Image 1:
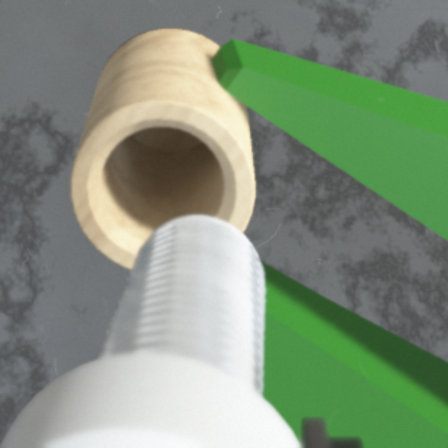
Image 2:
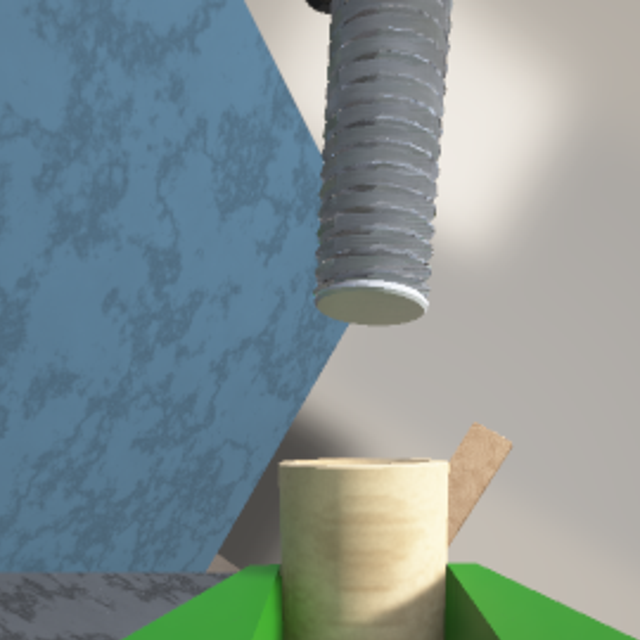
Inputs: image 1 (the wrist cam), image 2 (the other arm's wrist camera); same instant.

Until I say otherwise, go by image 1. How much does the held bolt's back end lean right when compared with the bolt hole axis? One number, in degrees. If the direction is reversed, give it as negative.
-4
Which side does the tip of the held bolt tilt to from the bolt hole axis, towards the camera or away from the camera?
away
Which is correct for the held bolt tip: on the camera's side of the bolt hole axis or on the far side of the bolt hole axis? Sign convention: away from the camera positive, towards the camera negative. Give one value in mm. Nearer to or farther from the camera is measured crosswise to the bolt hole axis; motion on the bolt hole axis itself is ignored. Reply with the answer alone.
+3.0
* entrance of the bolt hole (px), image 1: [161, 190]
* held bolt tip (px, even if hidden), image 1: [198, 277]
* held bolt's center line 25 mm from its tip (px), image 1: [186, 341]
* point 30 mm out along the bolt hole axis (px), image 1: [154, 269]
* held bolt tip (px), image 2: [370, 309]
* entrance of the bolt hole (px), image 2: [362, 461]
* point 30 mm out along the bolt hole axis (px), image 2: [362, 291]
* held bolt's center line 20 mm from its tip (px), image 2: [379, 186]
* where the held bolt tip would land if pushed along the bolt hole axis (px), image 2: [370, 462]
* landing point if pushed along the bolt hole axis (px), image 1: [199, 208]
